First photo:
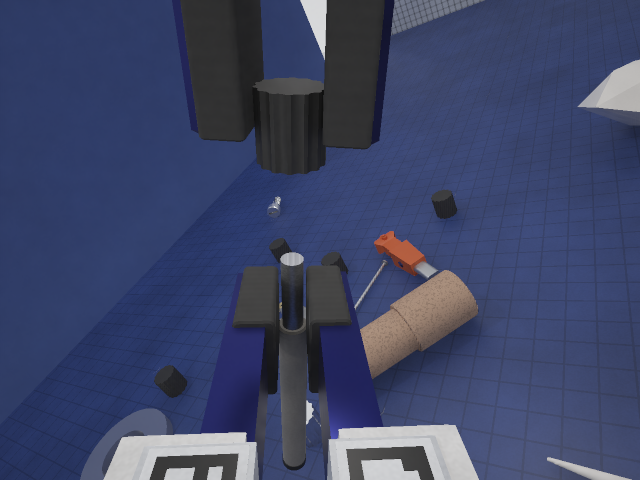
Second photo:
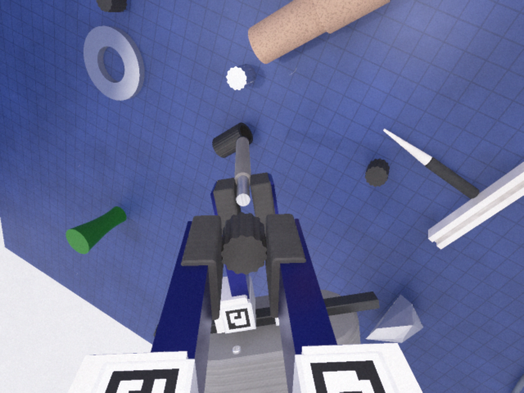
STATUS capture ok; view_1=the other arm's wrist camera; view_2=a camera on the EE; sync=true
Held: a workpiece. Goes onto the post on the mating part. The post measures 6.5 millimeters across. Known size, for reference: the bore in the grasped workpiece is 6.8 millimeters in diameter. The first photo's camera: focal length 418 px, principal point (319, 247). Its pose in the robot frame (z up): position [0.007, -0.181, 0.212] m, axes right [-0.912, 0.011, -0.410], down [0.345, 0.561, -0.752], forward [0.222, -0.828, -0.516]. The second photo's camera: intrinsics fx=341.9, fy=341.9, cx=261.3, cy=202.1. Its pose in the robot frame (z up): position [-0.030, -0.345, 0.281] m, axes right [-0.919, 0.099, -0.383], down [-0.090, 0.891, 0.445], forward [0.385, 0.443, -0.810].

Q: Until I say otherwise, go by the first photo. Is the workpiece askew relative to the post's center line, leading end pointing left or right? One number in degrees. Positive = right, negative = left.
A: 0.0
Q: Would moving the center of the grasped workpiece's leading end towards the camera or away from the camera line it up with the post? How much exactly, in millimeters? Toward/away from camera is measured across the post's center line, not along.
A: 0 mm
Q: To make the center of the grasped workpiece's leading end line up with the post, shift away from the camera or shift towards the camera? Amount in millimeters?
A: 0 mm
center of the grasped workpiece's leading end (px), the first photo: (291, 161)
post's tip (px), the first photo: (292, 258)
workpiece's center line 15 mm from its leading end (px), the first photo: (290, 96)
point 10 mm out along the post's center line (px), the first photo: (291, 228)
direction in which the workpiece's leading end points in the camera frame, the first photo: [-0.03, 0.83, 0.55]
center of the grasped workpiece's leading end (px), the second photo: (243, 230)
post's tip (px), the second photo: (243, 200)
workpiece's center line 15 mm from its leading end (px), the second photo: (244, 251)
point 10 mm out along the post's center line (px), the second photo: (243, 209)
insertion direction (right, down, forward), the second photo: [-0.05, -0.43, 0.90]
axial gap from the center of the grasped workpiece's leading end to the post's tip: 29 mm
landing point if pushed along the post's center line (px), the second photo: (243, 199)
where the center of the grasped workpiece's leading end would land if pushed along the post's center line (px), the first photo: (292, 258)
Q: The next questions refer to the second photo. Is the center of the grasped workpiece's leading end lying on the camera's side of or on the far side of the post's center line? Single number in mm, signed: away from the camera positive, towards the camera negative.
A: 0
